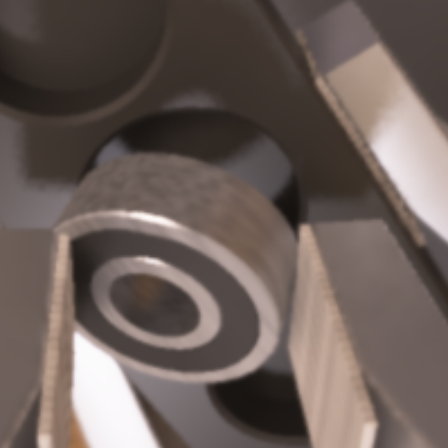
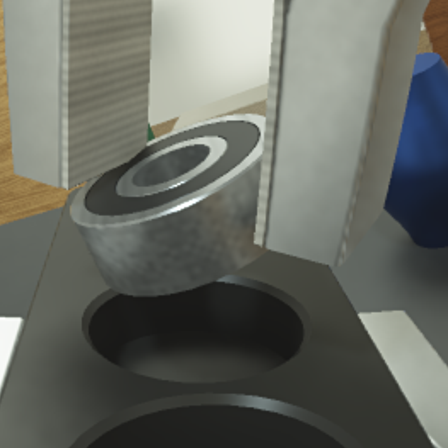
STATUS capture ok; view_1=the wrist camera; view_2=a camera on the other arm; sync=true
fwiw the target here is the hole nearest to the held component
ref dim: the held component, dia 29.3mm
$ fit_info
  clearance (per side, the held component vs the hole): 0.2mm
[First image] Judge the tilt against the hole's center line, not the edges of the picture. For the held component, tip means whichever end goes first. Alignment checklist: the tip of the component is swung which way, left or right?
right

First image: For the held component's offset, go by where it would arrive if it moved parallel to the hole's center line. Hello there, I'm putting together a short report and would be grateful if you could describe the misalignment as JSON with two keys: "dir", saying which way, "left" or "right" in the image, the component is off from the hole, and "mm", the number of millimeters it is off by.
{"dir": "left", "mm": 1.1}

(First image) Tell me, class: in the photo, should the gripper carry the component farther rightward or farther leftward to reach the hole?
It should carry it farther rightward.

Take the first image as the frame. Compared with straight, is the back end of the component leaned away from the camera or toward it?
Away from the camera

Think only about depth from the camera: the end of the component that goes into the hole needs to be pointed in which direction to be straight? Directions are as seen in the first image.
Away from the camera

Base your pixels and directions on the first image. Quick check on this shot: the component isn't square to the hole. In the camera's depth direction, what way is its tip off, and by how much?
Toward the camera, 15°

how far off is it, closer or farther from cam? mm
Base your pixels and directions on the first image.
closer, 2.4 mm
